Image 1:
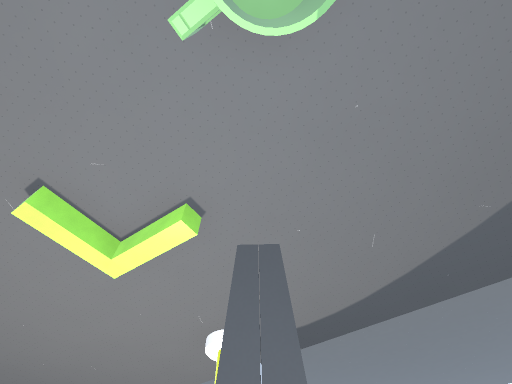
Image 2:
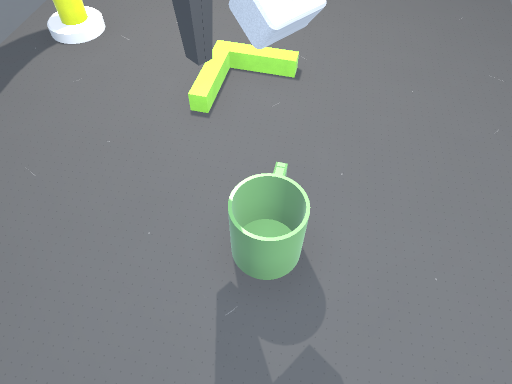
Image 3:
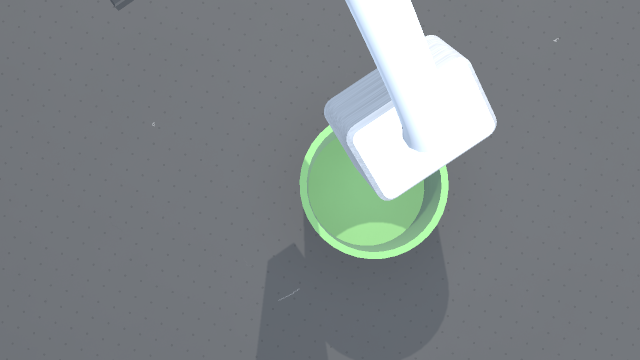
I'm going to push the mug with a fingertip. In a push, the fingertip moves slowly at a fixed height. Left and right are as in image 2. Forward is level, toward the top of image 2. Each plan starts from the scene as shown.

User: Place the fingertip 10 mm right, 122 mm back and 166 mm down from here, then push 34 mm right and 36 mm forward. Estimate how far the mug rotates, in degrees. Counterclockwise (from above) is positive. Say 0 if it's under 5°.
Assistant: 0

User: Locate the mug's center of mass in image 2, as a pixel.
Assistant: (268, 225)

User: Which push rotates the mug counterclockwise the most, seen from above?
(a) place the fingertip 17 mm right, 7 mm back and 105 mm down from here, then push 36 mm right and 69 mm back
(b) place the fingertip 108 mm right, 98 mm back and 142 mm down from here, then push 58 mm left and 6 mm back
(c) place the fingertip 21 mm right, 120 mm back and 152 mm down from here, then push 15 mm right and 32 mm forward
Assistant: (a)

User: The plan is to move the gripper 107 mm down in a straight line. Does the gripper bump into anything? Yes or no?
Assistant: No
